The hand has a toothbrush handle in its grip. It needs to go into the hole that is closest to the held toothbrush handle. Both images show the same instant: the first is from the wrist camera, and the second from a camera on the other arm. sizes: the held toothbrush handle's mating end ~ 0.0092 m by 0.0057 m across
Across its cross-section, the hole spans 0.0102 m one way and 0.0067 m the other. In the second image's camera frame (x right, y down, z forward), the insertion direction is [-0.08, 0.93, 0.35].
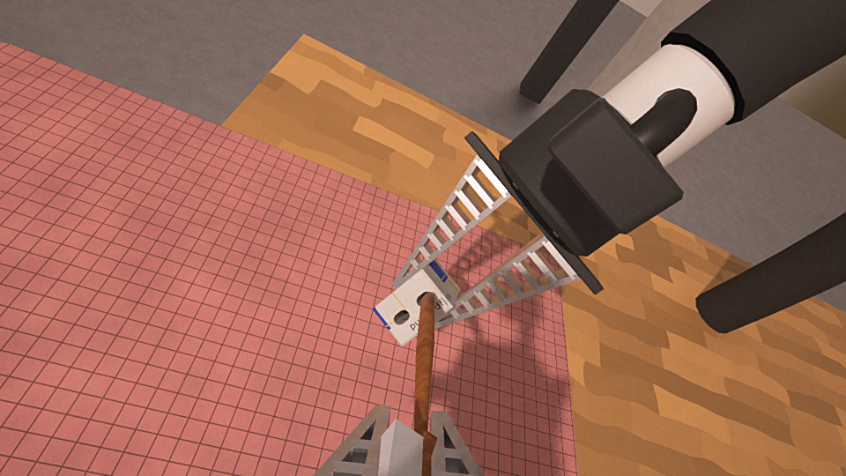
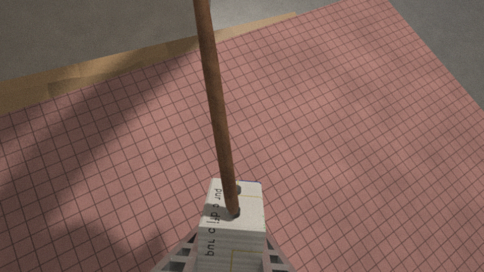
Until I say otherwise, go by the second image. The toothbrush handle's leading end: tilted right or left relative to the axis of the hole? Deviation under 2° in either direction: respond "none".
right
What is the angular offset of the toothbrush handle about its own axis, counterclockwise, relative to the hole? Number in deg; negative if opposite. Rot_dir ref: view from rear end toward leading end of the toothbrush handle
13
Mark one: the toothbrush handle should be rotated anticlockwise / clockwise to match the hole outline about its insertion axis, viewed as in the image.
clockwise
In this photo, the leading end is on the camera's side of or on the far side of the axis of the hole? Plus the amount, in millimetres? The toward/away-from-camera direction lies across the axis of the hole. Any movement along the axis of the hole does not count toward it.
3 mm to the camera's side
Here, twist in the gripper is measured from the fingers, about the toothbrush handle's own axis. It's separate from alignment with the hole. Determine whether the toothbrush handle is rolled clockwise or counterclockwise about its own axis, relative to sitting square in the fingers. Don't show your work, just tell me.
clockwise
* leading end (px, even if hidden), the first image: [427, 296]
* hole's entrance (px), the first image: [424, 299]
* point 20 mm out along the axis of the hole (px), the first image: [418, 306]
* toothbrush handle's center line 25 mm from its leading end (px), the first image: [427, 313]
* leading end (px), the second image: [232, 210]
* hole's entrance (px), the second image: [232, 211]
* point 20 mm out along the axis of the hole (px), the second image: [236, 171]
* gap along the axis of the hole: 3 mm
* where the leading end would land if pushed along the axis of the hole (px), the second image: [232, 215]
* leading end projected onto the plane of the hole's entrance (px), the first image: [428, 295]
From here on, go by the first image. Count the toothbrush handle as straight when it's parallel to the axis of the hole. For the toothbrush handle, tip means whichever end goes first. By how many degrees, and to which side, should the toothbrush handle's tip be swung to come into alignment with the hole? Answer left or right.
7 degrees, right
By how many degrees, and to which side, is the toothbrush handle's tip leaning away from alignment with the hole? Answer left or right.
7 degrees, left
